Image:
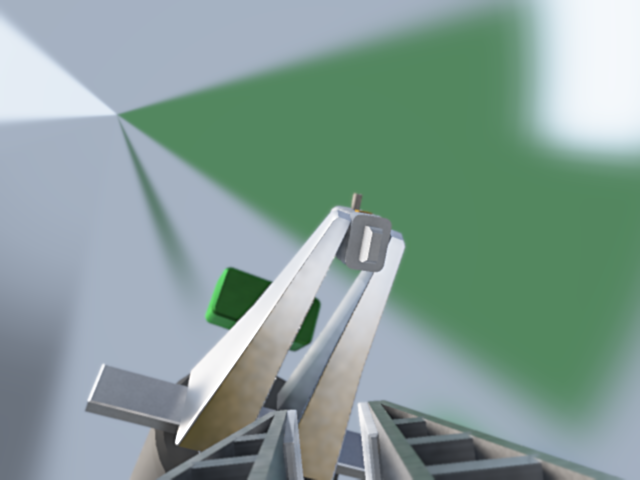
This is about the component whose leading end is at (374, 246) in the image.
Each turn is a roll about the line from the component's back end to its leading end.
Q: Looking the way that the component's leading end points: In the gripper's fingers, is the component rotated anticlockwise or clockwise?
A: Clockwise

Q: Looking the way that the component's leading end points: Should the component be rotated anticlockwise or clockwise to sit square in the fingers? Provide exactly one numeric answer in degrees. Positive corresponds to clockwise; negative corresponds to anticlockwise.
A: -11
